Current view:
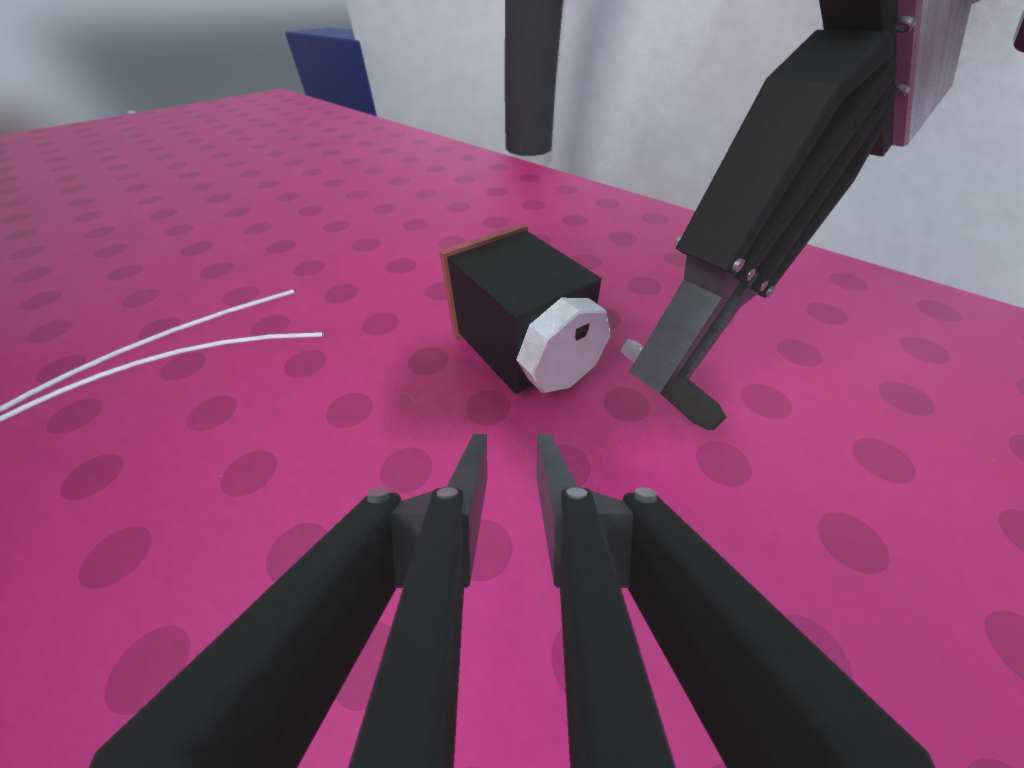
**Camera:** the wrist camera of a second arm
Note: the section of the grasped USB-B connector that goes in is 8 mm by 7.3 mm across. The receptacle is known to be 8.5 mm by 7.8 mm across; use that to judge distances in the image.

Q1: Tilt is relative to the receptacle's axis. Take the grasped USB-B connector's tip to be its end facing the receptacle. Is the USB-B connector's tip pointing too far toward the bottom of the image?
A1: No
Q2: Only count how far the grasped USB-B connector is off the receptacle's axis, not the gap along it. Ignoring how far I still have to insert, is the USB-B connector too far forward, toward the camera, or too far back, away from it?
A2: It's too far back.
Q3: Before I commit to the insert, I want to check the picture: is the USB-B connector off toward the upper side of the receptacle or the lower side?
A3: It's off toward the upper side in the picture.
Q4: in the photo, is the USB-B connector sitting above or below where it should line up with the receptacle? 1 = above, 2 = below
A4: 1
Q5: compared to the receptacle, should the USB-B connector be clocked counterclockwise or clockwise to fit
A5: counterclockwise
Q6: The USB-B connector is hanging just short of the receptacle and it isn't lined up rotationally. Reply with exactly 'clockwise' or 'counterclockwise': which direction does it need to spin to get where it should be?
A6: counterclockwise
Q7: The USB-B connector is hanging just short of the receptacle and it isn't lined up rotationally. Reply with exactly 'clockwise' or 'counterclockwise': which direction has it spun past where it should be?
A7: clockwise
